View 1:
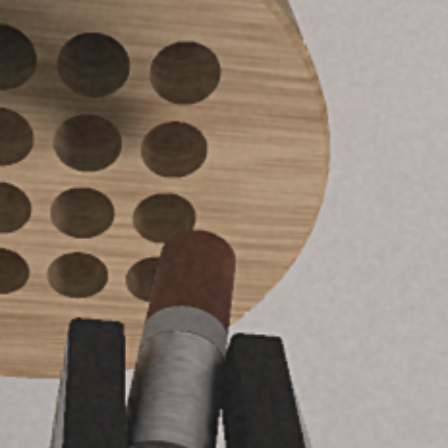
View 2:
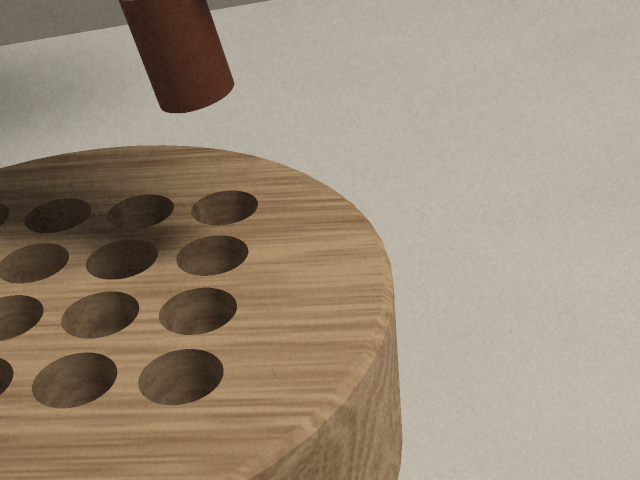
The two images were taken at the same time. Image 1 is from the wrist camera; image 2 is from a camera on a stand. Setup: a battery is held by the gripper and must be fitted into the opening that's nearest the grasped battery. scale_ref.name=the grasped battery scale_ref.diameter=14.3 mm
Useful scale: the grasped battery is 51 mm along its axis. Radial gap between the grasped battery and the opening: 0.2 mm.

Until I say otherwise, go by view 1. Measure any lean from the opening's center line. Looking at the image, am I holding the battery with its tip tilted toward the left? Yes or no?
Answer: No

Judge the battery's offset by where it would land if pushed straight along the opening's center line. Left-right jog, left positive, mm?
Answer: 2.4 mm

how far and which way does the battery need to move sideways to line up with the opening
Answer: 2.4 mm left

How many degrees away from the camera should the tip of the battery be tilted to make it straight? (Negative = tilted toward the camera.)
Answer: -3°

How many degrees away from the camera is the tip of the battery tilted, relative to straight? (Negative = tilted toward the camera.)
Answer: 3°

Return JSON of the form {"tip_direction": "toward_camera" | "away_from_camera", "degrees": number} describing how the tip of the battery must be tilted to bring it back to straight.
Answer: {"tip_direction": "toward_camera", "degrees": 3}

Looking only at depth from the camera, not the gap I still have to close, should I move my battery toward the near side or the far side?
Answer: Toward the near side.

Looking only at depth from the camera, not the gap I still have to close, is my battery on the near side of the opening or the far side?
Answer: It's on the far side.
